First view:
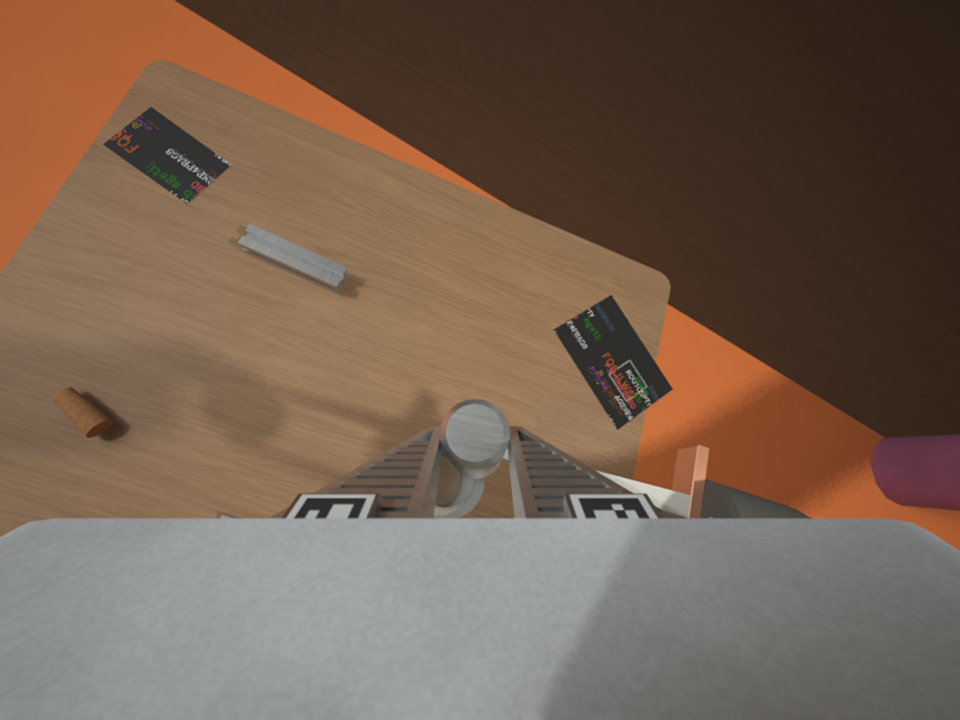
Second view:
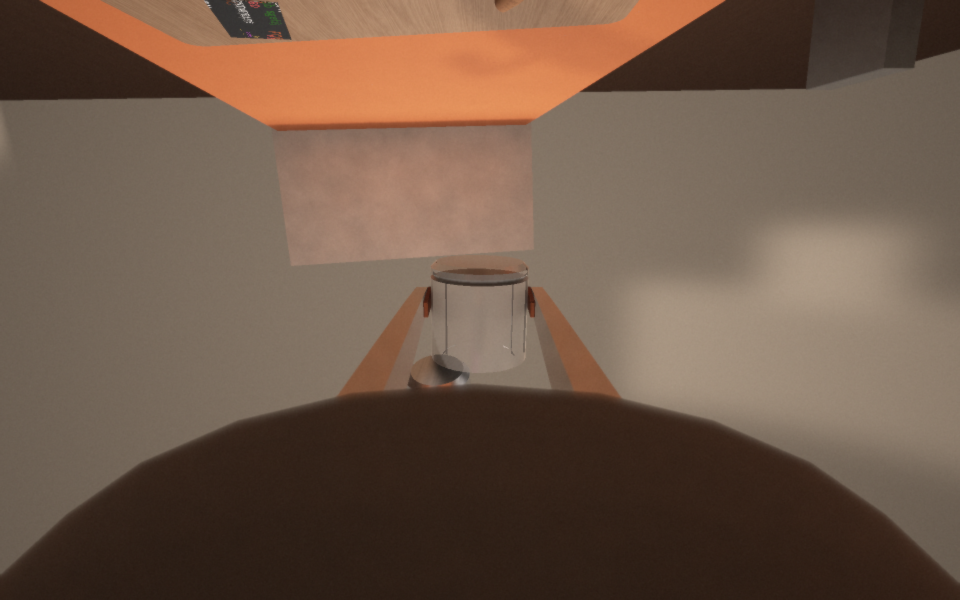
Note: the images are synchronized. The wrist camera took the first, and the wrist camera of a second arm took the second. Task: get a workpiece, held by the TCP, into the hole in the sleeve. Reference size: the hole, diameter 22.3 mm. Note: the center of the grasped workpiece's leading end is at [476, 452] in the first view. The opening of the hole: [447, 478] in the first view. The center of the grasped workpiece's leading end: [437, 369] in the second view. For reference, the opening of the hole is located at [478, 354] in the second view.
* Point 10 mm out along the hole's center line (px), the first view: [451, 478]
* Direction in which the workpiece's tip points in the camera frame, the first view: [0.00, 0.31, 0.95]
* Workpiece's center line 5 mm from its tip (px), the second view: [438, 381]
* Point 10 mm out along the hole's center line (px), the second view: [478, 382]
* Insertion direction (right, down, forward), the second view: [0.01, -0.97, -0.23]
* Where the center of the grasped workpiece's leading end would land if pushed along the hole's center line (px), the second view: [437, 362]
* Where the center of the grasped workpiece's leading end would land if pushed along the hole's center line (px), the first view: [475, 453]
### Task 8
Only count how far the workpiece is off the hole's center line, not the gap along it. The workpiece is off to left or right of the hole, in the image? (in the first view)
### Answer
Right
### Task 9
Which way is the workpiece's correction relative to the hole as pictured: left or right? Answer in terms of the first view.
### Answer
Left
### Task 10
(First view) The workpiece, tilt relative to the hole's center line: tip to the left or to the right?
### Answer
Right
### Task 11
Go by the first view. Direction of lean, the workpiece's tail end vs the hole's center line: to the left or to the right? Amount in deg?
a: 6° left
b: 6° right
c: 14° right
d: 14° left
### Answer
d
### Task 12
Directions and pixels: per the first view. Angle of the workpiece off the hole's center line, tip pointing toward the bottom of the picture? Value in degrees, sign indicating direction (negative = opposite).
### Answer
2
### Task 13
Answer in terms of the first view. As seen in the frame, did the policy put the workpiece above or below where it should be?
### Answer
Above
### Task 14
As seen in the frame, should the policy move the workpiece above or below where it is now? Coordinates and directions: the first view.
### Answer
Below
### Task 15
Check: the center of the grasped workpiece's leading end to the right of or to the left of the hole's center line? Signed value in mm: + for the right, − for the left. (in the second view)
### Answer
-13.7
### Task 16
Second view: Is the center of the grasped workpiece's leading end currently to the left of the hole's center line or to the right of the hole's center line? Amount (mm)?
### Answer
Left, 13.7 mm
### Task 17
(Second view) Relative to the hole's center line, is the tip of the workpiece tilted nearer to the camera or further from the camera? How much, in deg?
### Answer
Nearer, 13°
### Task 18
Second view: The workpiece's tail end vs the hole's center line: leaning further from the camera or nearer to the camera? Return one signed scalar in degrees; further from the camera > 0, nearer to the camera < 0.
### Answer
13
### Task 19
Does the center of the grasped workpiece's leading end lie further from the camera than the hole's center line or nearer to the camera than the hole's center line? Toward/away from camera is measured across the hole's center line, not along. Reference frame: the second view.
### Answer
Nearer
